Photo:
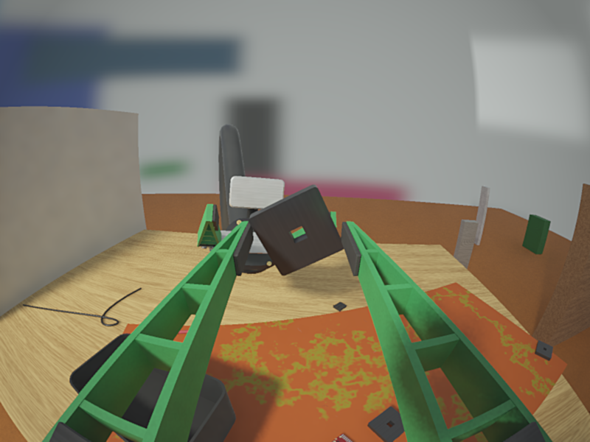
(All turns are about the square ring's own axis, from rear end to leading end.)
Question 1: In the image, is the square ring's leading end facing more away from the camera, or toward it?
Away
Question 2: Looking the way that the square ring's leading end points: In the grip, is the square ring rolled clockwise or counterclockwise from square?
Counterclockwise
